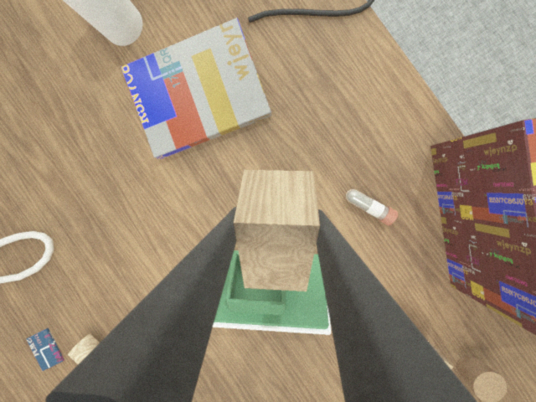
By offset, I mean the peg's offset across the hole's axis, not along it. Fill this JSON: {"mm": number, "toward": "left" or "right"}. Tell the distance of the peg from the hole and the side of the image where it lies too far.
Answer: {"mm": 13, "toward": "right"}
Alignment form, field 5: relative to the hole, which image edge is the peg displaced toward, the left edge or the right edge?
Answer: Right edge
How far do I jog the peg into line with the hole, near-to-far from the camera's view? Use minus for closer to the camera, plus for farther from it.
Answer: +9 mm
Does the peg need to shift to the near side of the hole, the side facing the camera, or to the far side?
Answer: far
